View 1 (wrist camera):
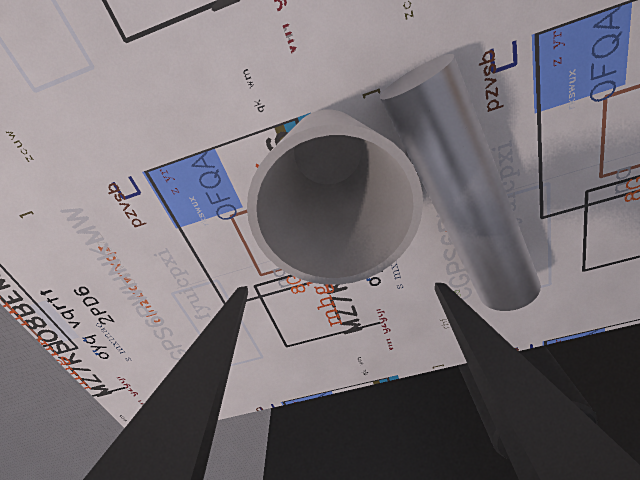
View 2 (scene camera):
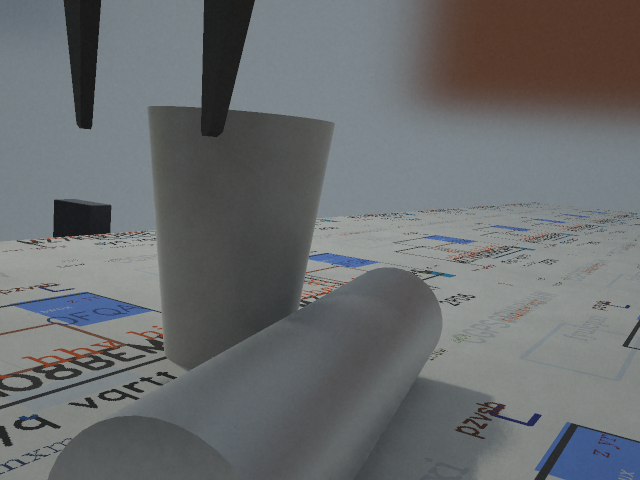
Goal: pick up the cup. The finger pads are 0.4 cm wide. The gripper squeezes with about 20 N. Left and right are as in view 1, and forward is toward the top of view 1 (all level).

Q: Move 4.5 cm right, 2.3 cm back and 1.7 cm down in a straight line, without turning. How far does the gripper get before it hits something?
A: All the way
